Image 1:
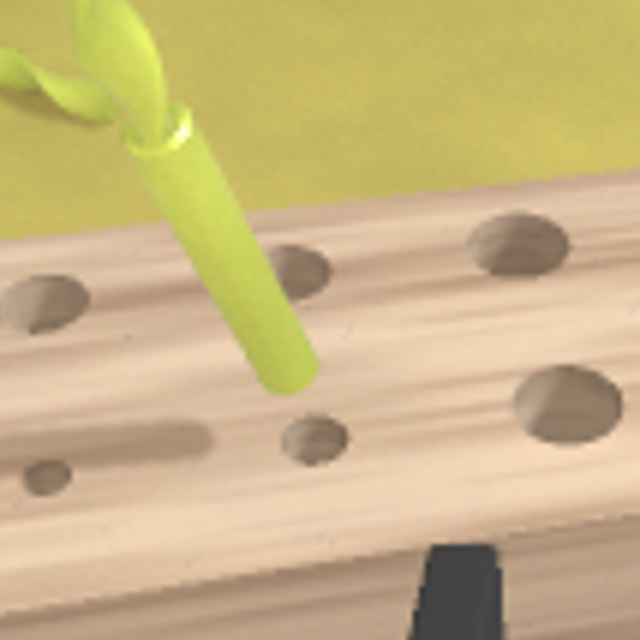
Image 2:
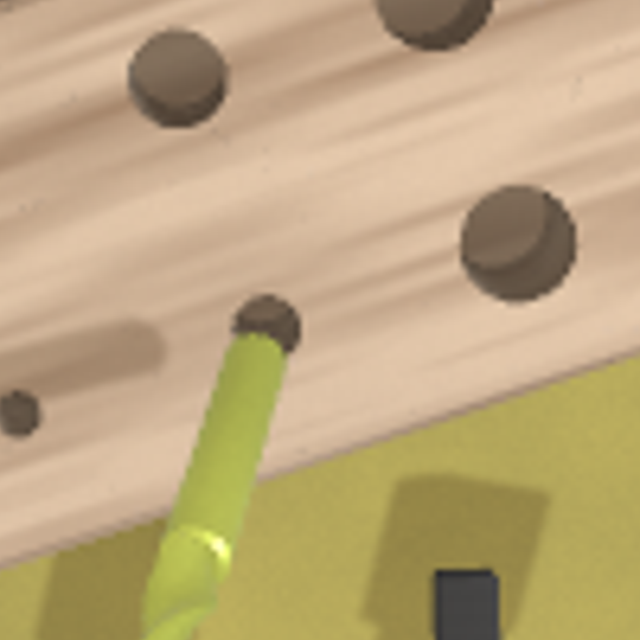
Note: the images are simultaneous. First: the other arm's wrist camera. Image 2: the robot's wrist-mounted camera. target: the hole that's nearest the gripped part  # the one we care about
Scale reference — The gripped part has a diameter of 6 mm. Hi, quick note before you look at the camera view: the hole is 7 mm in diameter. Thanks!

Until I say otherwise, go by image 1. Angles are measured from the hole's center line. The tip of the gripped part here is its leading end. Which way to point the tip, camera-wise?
Toward the camera.

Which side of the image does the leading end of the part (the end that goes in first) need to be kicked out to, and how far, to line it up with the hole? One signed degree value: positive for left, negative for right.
13°

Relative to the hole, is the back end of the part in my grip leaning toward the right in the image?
No

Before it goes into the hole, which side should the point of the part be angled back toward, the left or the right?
It should be angled back toward the left.

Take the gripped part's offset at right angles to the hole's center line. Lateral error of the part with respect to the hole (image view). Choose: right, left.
Left

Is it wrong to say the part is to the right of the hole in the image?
Yes

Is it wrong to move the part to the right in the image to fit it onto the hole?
No
